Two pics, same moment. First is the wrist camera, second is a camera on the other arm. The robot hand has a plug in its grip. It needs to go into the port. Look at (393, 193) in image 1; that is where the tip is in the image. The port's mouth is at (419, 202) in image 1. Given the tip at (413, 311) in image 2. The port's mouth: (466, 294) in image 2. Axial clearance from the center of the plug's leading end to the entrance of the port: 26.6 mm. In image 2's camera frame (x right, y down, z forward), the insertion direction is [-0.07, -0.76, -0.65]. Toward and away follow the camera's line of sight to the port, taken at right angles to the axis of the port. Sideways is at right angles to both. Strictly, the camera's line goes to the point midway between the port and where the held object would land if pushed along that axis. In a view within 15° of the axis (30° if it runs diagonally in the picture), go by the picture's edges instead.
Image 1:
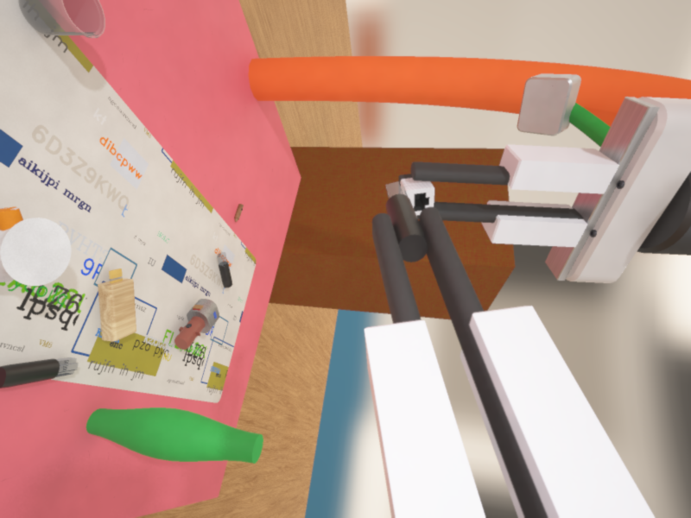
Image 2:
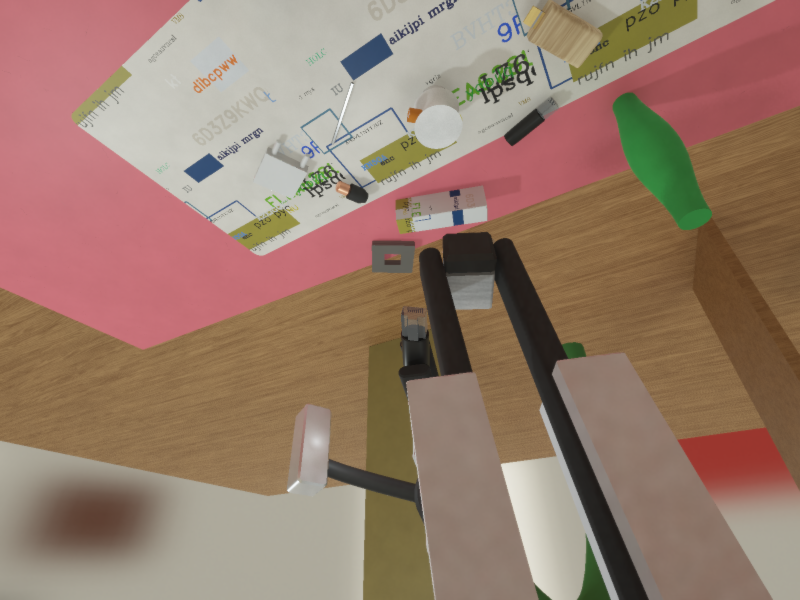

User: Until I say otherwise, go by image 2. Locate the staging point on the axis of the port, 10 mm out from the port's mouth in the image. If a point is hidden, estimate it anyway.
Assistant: (465, 313)
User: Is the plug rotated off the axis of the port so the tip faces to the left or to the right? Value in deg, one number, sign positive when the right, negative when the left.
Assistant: 1
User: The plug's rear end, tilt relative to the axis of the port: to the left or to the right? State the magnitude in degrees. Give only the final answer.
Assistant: left, 1°
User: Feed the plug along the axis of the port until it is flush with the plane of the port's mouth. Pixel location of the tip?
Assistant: (410, 266)
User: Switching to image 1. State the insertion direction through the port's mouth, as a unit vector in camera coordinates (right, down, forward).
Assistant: [-0.08, -0.60, 0.80]
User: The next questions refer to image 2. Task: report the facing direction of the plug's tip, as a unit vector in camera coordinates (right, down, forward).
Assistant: [-0.06, -0.74, -0.67]
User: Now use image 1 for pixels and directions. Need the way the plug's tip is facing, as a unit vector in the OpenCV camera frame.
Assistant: [-0.04, -0.59, 0.81]
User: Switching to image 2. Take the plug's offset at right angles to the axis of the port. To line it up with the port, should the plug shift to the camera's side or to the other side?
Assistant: the camera's side
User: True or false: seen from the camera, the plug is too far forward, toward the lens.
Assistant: False
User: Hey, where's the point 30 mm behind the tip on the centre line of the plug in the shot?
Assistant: (415, 352)
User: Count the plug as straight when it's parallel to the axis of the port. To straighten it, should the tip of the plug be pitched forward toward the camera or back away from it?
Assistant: The tip should be pitched back away from the camera.
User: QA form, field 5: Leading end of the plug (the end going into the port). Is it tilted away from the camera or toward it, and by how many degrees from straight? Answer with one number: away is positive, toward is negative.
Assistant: -2°
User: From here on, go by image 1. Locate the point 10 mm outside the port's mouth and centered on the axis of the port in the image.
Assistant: (424, 210)
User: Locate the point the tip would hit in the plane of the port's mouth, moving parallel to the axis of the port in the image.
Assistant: (385, 172)
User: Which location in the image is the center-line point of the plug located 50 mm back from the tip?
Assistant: (412, 248)
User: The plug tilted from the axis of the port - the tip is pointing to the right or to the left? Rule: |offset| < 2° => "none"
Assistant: none
